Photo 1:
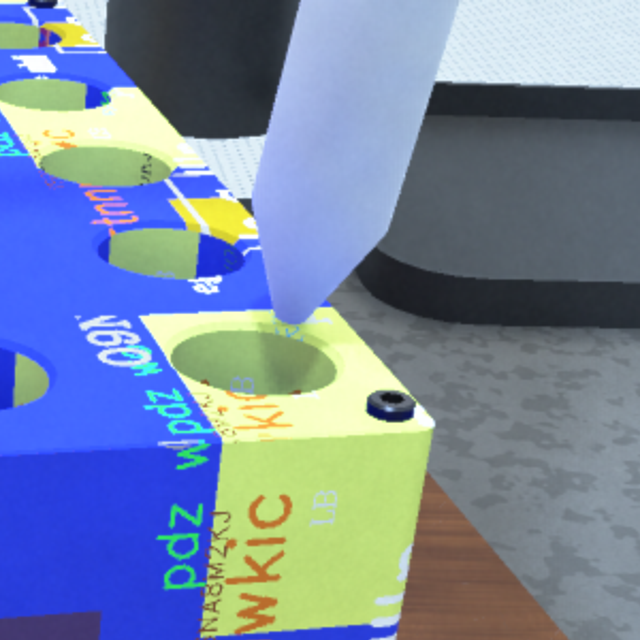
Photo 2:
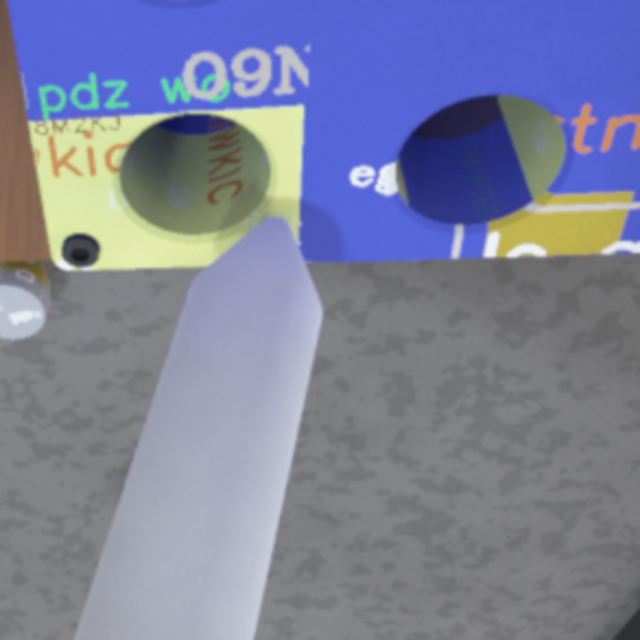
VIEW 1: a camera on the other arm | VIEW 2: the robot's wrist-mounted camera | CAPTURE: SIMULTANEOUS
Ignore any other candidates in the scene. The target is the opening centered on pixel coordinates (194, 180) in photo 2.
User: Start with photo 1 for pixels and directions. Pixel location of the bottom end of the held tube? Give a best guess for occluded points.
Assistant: [290, 314]

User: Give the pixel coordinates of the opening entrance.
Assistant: [254, 357]

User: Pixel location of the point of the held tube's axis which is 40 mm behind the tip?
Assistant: [358, 73]

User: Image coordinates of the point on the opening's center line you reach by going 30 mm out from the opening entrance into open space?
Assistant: [278, 155]

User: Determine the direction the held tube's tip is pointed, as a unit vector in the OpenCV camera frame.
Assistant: [-0.14, 0.71, 0.69]

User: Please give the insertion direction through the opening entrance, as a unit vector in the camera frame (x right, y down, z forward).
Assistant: [-0.05, 0.84, 0.54]

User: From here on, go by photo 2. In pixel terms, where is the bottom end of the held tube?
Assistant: [275, 228]

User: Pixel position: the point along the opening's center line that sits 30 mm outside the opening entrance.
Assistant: [191, 307]

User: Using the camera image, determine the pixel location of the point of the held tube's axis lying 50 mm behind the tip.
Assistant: [209, 471]

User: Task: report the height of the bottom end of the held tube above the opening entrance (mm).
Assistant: 1 mm

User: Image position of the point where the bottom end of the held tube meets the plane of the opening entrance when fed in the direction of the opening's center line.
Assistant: [275, 225]

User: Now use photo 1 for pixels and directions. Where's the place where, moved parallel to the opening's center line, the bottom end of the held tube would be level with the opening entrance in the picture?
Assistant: [289, 319]

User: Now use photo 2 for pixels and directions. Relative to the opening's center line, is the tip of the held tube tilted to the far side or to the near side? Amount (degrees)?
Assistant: near side, 3°

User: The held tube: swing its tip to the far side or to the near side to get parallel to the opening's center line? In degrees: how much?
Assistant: far side, 3°

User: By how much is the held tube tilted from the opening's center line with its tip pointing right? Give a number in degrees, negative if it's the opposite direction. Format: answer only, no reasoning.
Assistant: +12

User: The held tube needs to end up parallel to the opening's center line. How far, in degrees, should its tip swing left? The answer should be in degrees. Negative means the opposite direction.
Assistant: +12

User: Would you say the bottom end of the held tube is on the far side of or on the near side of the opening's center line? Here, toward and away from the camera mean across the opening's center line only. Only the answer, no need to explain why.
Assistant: far side

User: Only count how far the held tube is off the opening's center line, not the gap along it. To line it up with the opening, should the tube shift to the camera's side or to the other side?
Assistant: the camera's side

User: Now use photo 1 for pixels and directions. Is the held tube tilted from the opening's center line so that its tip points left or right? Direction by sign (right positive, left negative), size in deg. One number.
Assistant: -7

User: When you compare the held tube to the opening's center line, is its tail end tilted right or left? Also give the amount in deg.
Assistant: right, 7°
